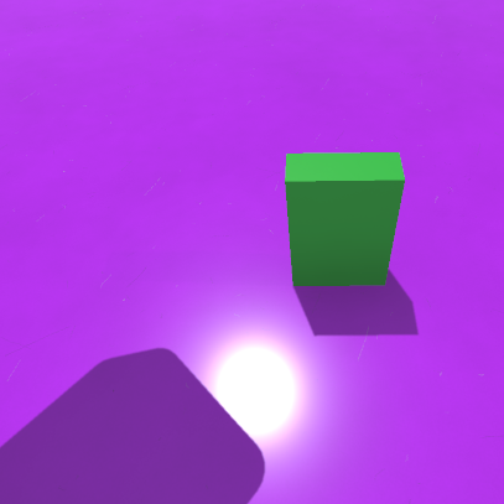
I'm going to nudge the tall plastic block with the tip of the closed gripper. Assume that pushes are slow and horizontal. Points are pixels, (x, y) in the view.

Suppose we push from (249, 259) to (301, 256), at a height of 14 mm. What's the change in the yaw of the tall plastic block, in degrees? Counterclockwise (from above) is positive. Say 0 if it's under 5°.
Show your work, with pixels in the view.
In the view, it goes mostly right.
The center of mass is at (340, 225). Projected to the push's height, it's at (339, 253).
The push's line passes through the center of mass.
Pushing right, through the center of mass, slides it with almost no turn.
Answer: 0
